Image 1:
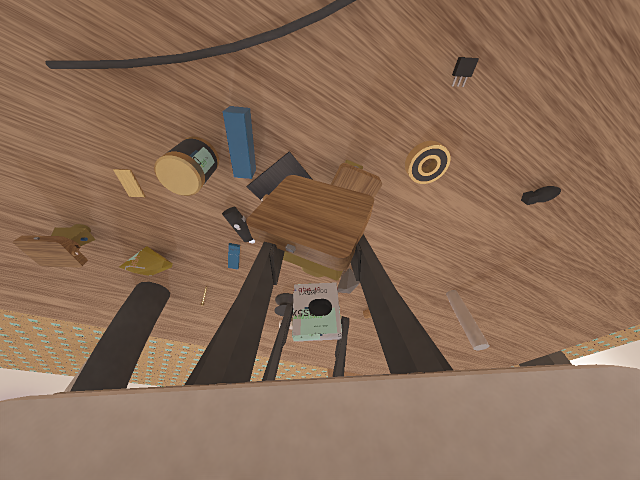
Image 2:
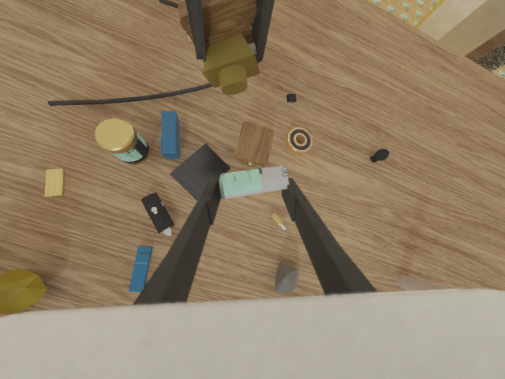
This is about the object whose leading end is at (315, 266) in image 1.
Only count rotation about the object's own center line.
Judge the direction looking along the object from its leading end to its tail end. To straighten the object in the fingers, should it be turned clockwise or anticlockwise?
Clockwise
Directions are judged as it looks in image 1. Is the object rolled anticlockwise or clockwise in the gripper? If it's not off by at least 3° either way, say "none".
Clockwise
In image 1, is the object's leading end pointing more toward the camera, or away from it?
Away
